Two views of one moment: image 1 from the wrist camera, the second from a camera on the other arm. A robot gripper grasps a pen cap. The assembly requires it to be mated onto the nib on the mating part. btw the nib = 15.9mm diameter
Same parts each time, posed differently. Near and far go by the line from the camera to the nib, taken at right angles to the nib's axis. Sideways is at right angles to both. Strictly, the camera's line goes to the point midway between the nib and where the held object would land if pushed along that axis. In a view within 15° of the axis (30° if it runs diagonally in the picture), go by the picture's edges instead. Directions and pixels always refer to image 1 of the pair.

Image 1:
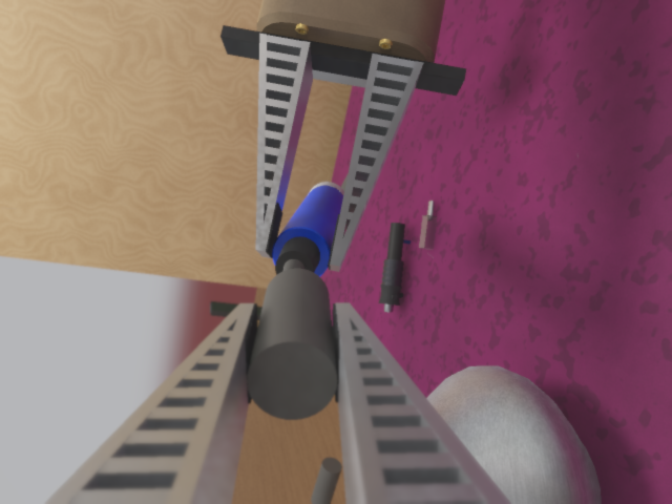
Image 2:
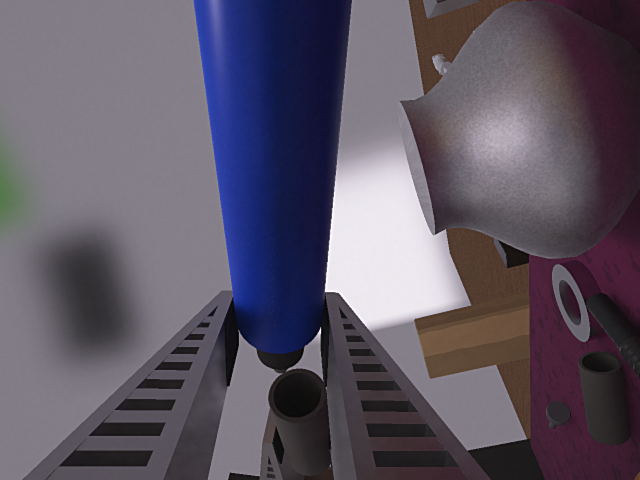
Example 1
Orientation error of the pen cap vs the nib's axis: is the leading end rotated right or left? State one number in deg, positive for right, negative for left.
-7
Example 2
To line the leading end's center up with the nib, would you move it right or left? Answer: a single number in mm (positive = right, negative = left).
-5
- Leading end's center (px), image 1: [297, 298]
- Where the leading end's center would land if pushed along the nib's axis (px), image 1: [304, 279]

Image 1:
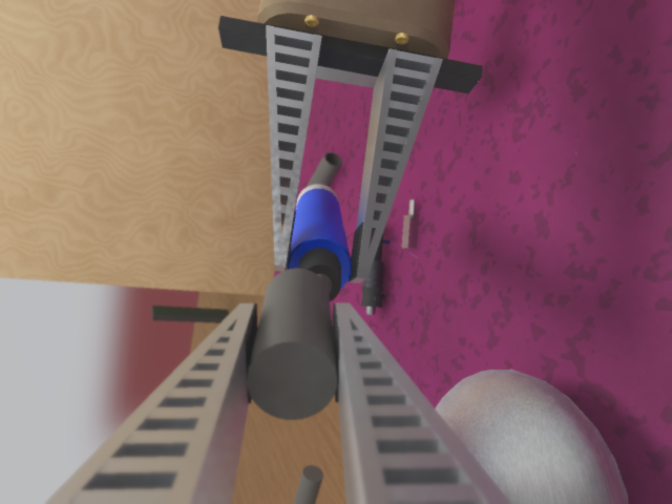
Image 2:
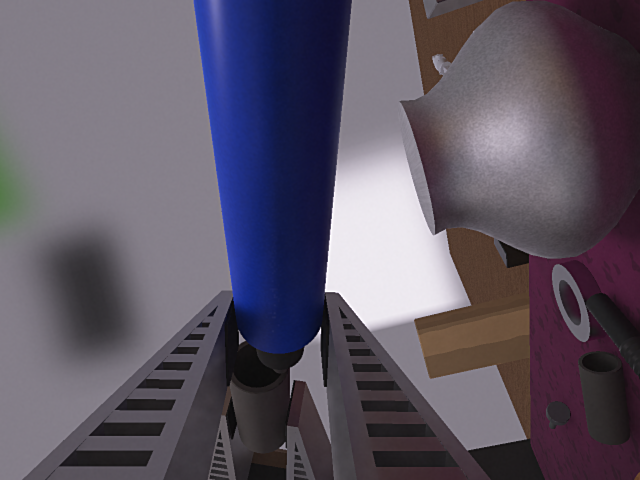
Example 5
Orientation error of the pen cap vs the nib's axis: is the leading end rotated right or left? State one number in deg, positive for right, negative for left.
-1
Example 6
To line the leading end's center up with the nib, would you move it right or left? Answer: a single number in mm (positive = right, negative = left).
7
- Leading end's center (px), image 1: [297, 298]
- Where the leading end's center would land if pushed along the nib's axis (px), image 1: [297, 297]

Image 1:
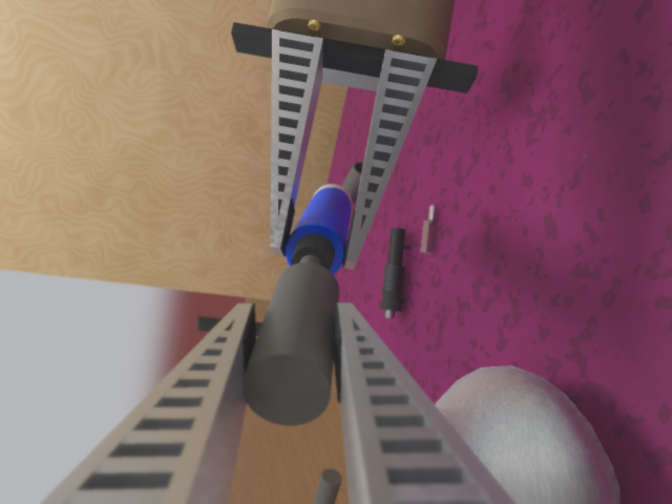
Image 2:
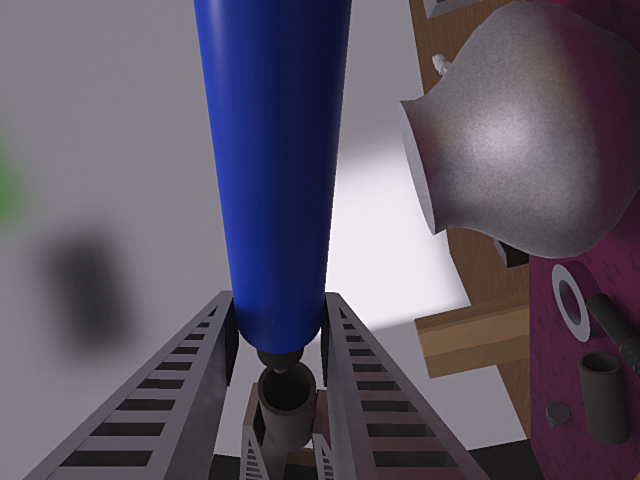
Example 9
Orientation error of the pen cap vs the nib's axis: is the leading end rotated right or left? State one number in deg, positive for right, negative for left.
-3
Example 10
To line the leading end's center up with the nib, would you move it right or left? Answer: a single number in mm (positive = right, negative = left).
-2
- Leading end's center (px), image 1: [307, 291]
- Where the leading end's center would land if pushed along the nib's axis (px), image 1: [312, 276]

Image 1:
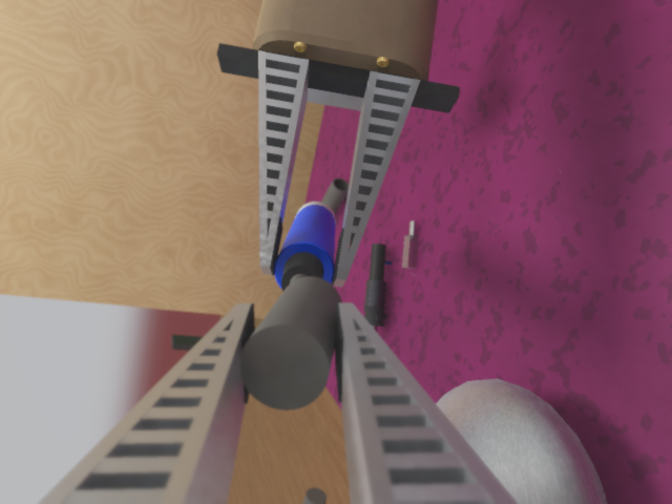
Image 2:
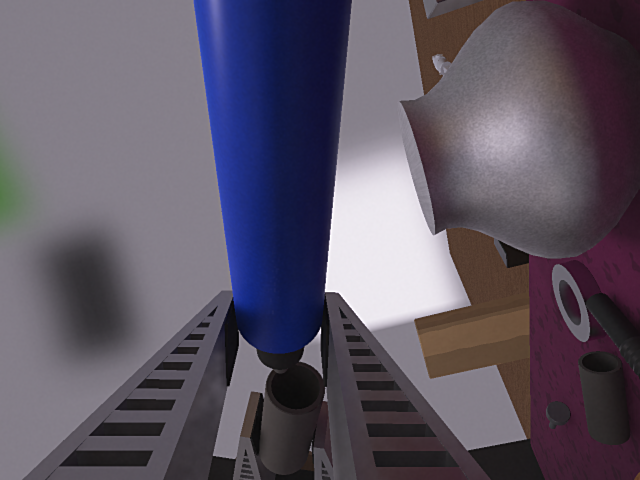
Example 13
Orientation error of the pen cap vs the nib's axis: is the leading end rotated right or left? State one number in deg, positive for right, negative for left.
5
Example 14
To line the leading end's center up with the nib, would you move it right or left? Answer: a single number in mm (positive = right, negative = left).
-5
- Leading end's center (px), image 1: [311, 307]
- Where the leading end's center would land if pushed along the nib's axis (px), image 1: [313, 294]
